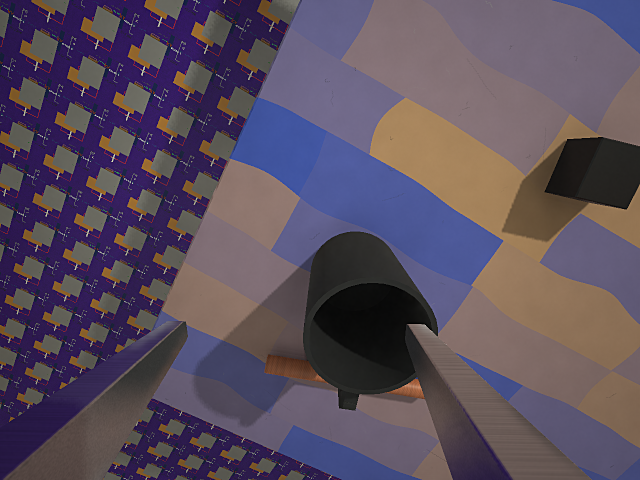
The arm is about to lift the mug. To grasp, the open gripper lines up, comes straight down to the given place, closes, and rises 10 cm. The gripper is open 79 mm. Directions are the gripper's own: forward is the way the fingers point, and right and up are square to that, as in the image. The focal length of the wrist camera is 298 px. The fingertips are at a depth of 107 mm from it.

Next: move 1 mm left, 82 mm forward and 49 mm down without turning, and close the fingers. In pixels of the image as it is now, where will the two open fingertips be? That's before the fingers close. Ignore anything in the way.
(249, 324) and (366, 325)

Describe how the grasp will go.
It's held firmly, and lifts cleanly.
